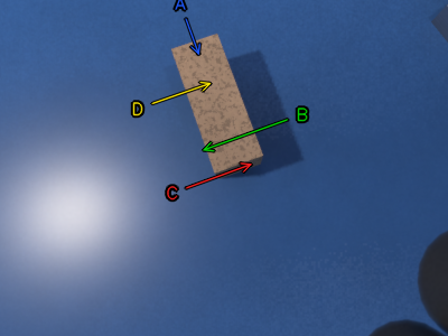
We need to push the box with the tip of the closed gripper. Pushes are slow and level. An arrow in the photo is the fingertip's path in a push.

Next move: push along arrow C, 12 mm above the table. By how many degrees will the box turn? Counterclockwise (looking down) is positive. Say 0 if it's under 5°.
31
